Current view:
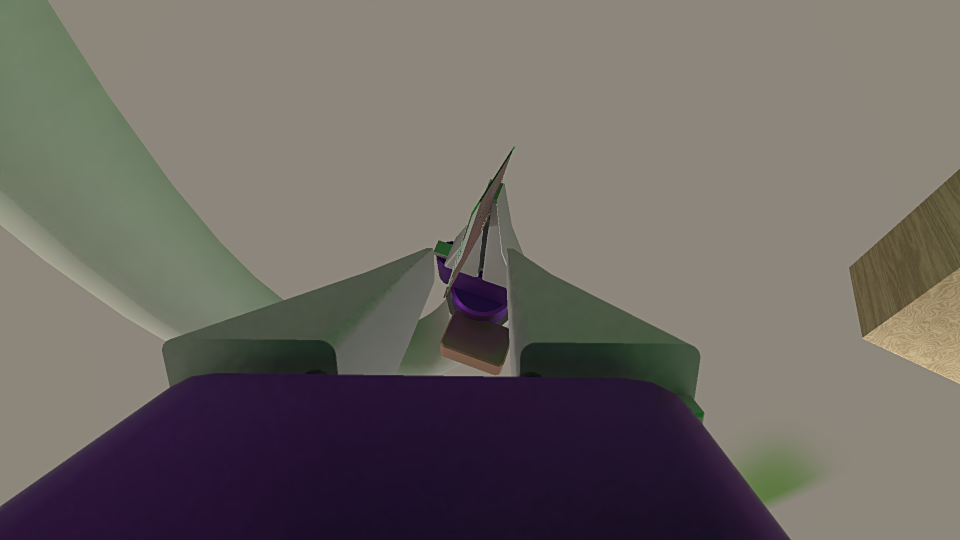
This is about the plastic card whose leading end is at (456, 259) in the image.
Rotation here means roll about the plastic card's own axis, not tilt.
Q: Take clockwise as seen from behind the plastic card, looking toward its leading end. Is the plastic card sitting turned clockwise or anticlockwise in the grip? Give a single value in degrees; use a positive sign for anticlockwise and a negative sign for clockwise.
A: 5
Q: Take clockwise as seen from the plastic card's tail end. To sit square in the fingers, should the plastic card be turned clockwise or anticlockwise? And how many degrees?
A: 5° clockwise
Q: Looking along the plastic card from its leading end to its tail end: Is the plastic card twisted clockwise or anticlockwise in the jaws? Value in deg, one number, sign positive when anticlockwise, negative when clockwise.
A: -5
